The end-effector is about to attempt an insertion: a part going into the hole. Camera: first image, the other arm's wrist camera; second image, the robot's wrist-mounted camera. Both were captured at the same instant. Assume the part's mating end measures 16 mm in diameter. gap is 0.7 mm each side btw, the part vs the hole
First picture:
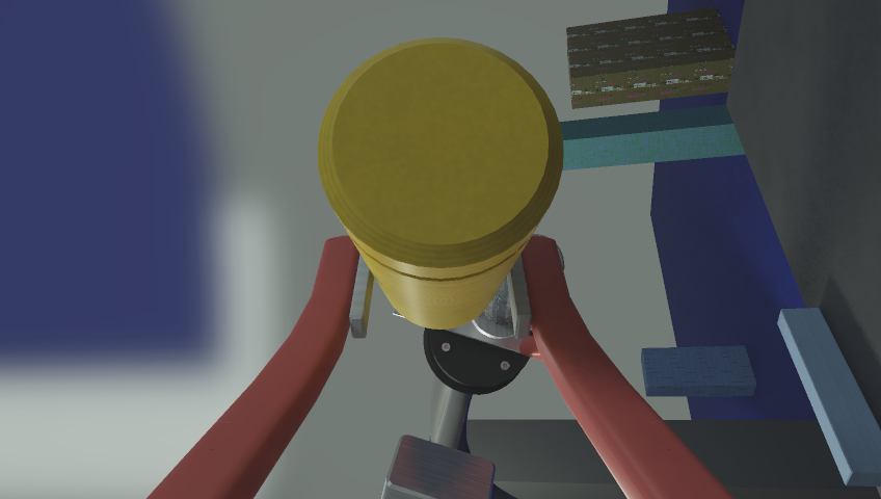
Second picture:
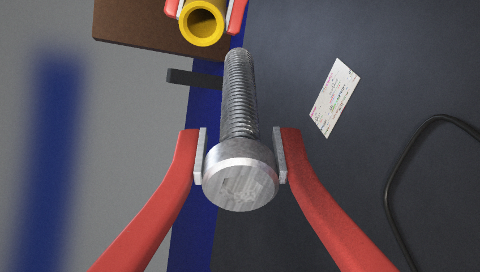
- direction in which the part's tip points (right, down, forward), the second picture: [-0.01, -0.62, 0.79]
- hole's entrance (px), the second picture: (201, 25)
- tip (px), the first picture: (534, 262)
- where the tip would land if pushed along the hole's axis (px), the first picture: (548, 243)
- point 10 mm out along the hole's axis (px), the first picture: (440, 277)
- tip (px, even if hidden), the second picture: (238, 60)
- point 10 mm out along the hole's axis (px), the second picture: (199, 31)
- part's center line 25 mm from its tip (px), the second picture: (239, 82)
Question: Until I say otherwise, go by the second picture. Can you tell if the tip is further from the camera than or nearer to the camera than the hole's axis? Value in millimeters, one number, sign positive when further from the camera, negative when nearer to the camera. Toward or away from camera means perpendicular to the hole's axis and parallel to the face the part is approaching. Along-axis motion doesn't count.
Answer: 9.4
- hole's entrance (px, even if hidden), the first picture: (440, 269)
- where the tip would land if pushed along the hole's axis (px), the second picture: (238, 45)
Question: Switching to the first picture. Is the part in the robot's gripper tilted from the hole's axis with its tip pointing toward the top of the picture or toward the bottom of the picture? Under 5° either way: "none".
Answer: none
